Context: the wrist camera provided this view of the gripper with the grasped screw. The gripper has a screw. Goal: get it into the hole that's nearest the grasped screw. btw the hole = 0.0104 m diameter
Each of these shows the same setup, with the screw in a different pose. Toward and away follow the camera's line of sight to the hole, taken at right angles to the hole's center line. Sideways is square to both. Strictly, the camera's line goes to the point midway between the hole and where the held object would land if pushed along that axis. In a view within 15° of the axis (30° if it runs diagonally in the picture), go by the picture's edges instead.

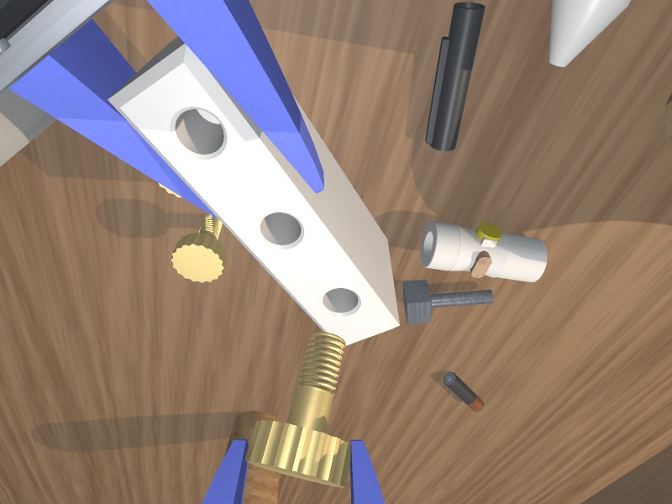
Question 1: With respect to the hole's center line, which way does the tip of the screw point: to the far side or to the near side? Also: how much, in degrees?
19.2 degrees to the near side
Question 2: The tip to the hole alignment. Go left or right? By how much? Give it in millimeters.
3.3 mm right
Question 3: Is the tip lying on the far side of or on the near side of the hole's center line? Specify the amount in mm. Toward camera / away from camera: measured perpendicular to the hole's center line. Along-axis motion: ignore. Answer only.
0.5 mm to the far side
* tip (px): (328, 338)
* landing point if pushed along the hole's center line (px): (329, 304)

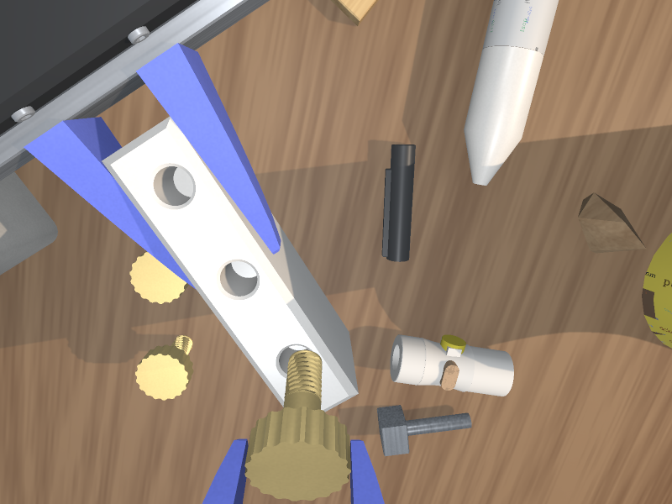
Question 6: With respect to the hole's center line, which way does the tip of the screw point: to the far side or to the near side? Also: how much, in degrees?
17.9 degrees to the near side
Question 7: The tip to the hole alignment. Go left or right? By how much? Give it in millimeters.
2.6 mm left
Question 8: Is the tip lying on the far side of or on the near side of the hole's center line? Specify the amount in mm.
1.9 mm to the near side
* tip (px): (305, 361)
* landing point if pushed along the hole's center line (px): (305, 357)

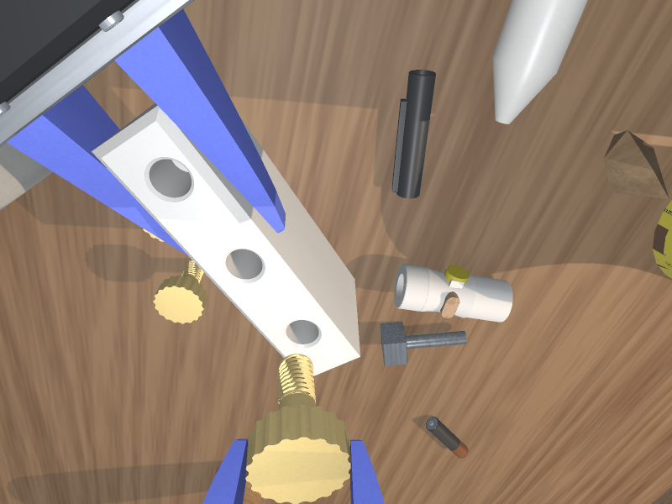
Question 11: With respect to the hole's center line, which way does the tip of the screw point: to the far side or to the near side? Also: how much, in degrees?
4.0 degrees to the far side
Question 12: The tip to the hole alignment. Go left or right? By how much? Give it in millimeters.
1.1 mm right
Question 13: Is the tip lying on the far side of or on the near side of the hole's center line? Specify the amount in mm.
1.0 mm to the far side
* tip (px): (296, 365)
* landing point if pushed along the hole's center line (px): (298, 336)

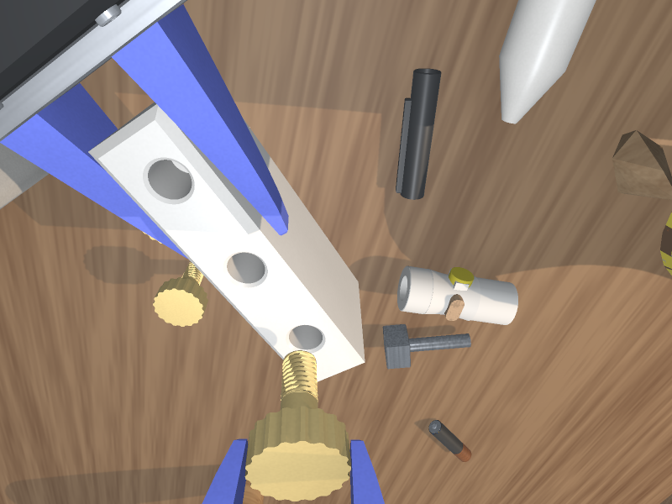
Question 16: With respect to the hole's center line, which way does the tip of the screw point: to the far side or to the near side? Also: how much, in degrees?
0.6 degrees to the far side
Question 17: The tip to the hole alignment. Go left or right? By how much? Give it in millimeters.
1.3 mm right
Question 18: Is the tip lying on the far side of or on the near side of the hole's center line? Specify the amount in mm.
0.8 mm to the far side
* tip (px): (299, 361)
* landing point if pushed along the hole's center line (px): (301, 341)

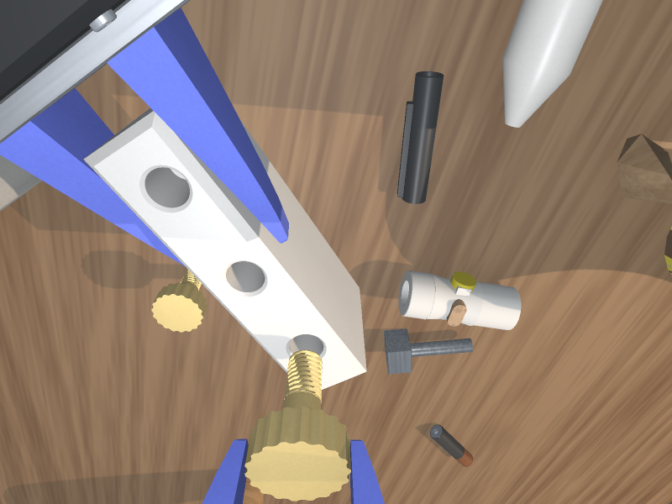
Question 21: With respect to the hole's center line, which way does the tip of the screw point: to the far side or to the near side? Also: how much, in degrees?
0.0 degrees
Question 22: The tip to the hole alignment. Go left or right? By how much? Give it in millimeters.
0.0 mm
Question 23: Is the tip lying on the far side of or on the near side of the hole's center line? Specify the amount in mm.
0.0 mm
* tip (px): (305, 361)
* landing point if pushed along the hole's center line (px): (306, 349)

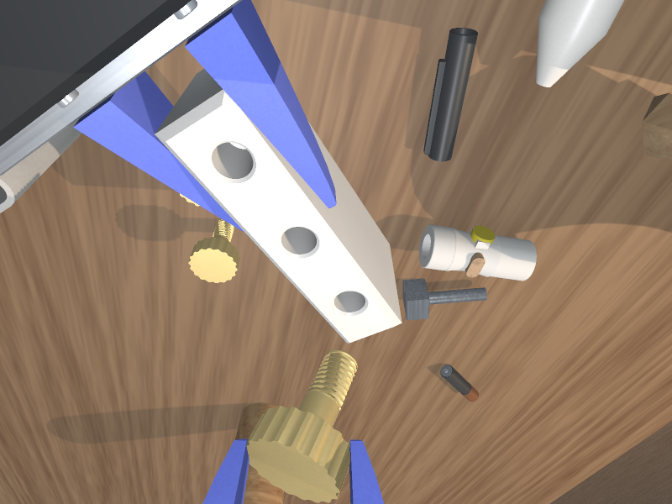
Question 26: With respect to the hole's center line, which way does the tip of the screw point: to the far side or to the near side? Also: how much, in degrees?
3.9 degrees to the far side
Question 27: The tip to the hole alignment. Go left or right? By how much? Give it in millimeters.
2.9 mm right
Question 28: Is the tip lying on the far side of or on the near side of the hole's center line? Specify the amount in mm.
2.5 mm to the near side
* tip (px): (342, 361)
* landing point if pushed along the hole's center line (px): (340, 299)

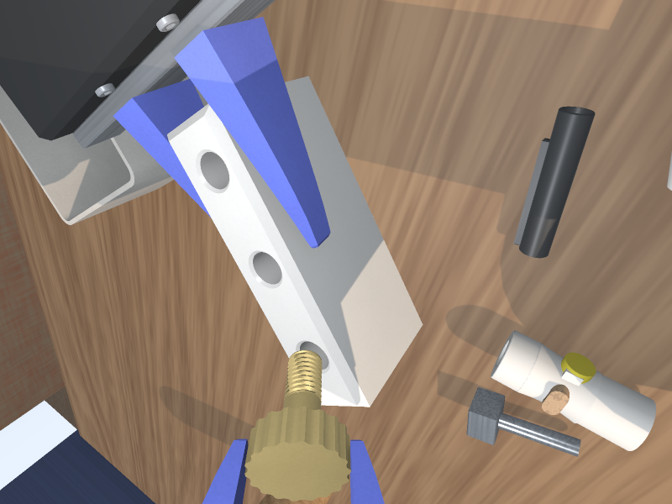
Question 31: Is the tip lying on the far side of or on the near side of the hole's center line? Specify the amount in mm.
1.6 mm to the near side
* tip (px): (305, 361)
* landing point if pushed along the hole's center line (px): (312, 353)

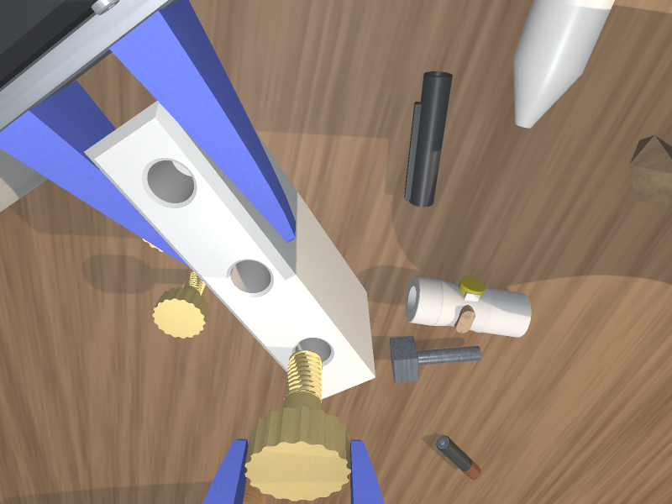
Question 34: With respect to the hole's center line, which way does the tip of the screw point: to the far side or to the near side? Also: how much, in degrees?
1.3 degrees to the near side
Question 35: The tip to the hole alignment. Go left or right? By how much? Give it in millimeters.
2.1 mm right
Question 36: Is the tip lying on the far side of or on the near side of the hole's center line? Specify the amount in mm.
3.0 mm to the far side
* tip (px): (305, 361)
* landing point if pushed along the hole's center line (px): (305, 360)
